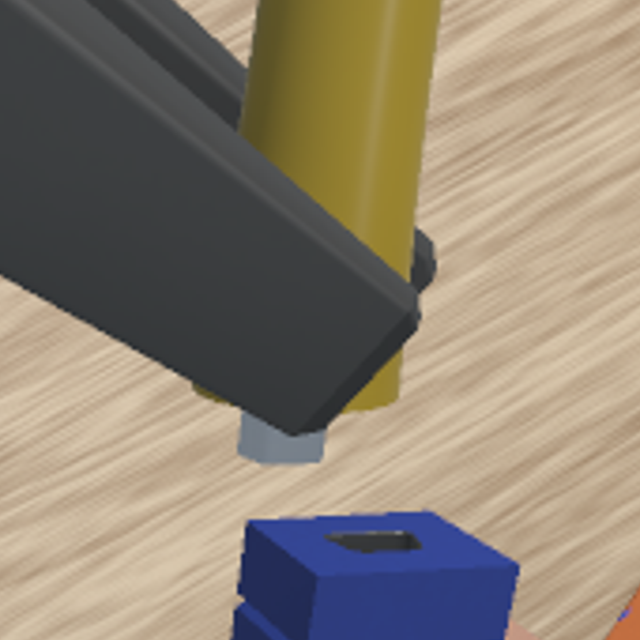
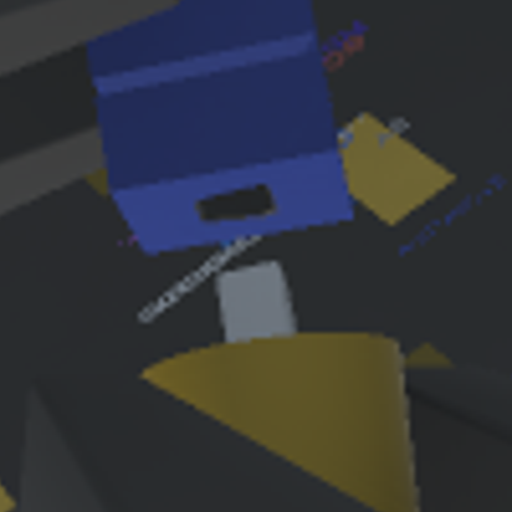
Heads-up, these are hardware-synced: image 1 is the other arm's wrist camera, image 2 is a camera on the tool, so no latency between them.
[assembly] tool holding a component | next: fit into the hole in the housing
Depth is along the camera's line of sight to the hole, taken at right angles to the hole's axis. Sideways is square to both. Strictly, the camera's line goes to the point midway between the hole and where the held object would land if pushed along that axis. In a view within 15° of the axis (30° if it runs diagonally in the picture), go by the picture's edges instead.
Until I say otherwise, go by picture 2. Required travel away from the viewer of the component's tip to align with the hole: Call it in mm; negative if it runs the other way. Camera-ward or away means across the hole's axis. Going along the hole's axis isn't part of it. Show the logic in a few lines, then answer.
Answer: Picture 2: tip at [251, 278], hole at [235, 205]
Picture 1: tip at [283, 458], hole at [377, 541]
Let g be the gap along the axis, d the offset away from picture 2's camera, and s the offset to the right in picture 2
s ≈ 0.1 mm
In picture 2 it looks 4.1 mm out along the axis: 0.96 g + 0.28 d = 4.1
In picture 1 it looks -7.0 mm across the axis (right is positive): 0.89 d - 0.45 s = -7.0
Solving: g = 6.6 mm, d = -7.8 mm
So: 7.8
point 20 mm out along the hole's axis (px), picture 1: [424, 264]
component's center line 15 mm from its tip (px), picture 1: [313, 244]
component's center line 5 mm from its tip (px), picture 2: [266, 365]
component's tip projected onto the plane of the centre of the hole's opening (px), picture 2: [231, 167]
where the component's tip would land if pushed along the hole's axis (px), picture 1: [271, 544]
